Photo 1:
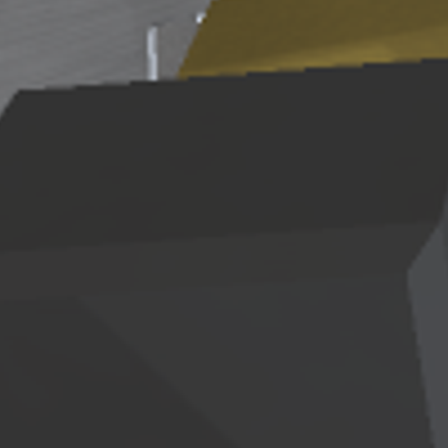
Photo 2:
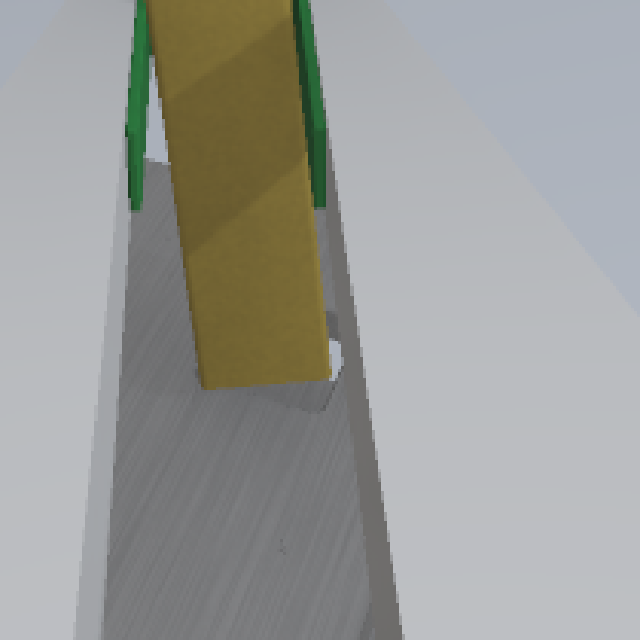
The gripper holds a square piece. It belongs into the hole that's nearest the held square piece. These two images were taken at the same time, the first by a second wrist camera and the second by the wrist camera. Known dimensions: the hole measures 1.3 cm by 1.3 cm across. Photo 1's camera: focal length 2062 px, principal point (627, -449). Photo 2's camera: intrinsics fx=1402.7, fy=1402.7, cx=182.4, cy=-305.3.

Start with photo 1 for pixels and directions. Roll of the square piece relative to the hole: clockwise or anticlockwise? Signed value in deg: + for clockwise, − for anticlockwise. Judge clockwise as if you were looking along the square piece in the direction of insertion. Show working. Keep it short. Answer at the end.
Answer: Across its tip, its midline runs from (195, 33) to (237, 182)
Matched to the hole, that would run from (204, 23) to (229, 194)
So it's rolled about 22° anticlockwise
=> -22
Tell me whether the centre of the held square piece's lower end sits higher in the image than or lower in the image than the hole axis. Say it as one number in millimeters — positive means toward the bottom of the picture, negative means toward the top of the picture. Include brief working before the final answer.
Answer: Tip at (217, 108), hole at (181, 110)
Gap along the axis ≈ 3.6 mm
Pushed straight in, it lands at (167, 112)
Its miss has a component of 0.7 px toward the bottom of the picture
Scale that way ≈ 14.14 px/mm
Offset = 0.7 / 14.14 = 0.0 mm
=> 0.0
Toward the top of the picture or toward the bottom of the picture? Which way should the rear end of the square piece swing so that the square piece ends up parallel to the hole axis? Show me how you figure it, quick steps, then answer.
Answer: Tip at (217, 108)
10 mm back along its center line: (351, 84)
If it were straight, that would be at (353, 98)
The difference has a component of 13.8 px toward the top of the picture
At about 14.36 px/mm, that's 13.8 / 14.36 = 1.0 mm
Its rear end leans asin(1.0 / 10) = 6° that way, so its tip points toward the bottom of the picture
=> down
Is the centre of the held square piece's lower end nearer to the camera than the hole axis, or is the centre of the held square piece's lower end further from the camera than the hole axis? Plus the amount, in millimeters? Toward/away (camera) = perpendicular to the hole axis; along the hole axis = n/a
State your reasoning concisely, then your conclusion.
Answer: Photo 1: tip at (217, 108), hole at (181, 110)
Photo 2: tip at (263, 337), hole at (278, 344)
Let g be the gap along the axis, d the offset away from photo 1's camera, and s the offset downward in photo 1
s ≈ 0.0 mm
In photo 1 it looks 2.5 mm out along the axis: 0.95 g + 0.3 d = 2.5
In photo 2 it looks -1.4 mm across the axis (right is positive): 0.44 d + 0.9 s = -1.4
Solving: g = 3.6 mm, d = -3.2 mm
=> 3.2 mm nearer
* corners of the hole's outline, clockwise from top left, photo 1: (149, 29), (202, 13), (211, 186), (158, 217)
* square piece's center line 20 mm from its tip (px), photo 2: (241, 157)
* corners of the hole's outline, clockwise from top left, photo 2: (240, 284), (360, 317), (321, 413), (192, 373)
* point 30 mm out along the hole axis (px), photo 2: (275, 82)
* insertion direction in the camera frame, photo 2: [0.03, 0.95, 0.31]
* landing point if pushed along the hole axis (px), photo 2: (264, 367)
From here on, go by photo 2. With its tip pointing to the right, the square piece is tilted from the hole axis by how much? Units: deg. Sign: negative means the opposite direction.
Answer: +5
